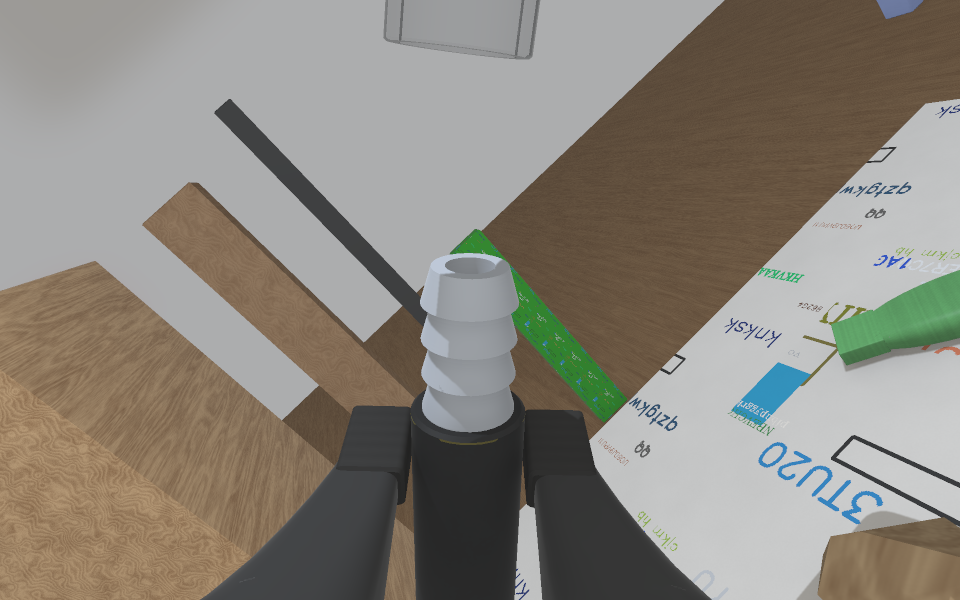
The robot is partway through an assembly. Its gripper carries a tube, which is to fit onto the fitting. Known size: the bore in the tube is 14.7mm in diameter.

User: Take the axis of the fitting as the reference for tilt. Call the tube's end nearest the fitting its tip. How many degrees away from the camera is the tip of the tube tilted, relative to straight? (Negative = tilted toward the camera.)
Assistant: -2°
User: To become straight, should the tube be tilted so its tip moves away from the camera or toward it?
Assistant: It should be tilted so its tip moves away from the camera.
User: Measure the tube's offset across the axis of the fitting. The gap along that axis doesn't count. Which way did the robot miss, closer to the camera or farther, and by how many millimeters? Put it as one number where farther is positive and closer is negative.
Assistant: +0.9 mm
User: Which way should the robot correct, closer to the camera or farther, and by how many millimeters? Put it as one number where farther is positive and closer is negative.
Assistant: -0.9 mm
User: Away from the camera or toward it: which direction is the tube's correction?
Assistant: Toward the camera.
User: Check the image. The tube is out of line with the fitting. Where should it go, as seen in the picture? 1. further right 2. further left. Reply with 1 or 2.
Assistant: 1
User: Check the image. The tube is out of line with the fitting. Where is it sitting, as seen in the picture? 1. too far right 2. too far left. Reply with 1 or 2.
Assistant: 2
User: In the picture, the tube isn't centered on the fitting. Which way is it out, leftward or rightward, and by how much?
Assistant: Leftward, 1.9 mm
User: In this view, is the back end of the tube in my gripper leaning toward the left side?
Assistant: No
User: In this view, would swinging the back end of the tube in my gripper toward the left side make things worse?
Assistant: No
